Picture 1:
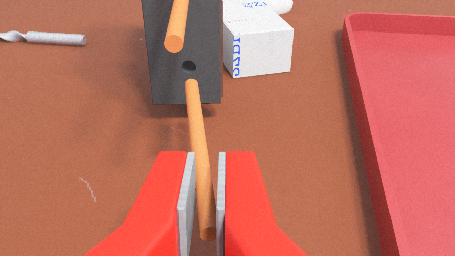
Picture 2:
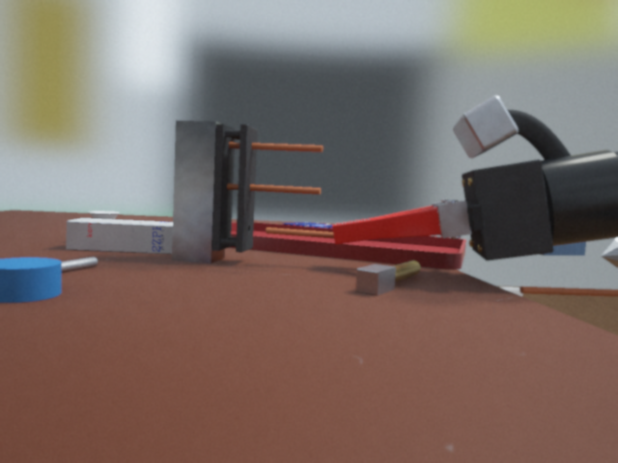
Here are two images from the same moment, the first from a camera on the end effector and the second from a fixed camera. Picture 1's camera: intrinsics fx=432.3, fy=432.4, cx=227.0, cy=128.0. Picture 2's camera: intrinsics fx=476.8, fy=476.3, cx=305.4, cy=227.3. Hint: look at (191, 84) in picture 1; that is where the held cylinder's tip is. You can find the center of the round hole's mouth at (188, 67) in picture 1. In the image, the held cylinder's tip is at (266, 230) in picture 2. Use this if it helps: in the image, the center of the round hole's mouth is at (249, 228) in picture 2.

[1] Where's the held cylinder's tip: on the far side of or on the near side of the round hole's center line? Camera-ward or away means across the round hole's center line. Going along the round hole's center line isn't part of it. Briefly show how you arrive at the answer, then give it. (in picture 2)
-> Picture 2: tip at (266, 230), round hole at (249, 228)
Picture 1: tip at (191, 84), round hole at (188, 67)
Let g be the gap along the axis, d the offset away from picture 2's camera, and s the offset downward in picture 2
s ≈ 0.5 mm
In picture 2 it looks 12.0 mm out along the axis: 0.96 g + 0.28 d = 12.0
In picture 1 it looks 1.4 mm across the axis (right is positive): 1.0 d + 0.04 s = 1.4
Solving: g = 12.1 mm, d = 1.4 mm
Final answer: far side
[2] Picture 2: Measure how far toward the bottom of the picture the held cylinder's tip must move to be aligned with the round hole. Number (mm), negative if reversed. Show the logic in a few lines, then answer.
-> Tip at (266, 230), round hole at (249, 228)
Gap along the axis ≈ 12.1 mm
Pushed straight in, it lands at (249, 229)
Its miss has a component of 0.7 px toward the bottom of the picture
Scale that way ≈ 1.42 px/mm
Offset = 0.7 / 1.42 = 0.5 mm
Final answer: -0.5
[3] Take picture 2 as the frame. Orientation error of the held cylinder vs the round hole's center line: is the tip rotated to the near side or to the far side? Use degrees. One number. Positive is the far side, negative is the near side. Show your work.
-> If it were straight, the held cylinder would be seen about 76° from end-on
It's seen about 81° from end-on
Its back end leans 81 - 76 = 5° to the far side, so its tip points to the near side
Final answer: -5
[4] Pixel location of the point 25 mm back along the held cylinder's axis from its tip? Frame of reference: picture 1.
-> (196, 126)
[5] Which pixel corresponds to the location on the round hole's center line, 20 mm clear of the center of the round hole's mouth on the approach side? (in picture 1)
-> (186, 94)
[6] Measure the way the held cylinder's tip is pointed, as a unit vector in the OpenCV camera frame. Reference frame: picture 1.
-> [-0.13, -0.56, 0.82]
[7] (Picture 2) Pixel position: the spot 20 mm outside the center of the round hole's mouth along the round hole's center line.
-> (277, 230)
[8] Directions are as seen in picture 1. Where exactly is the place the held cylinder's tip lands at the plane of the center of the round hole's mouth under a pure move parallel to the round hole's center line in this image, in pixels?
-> (192, 68)
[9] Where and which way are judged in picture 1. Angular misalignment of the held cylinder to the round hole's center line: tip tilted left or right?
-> left
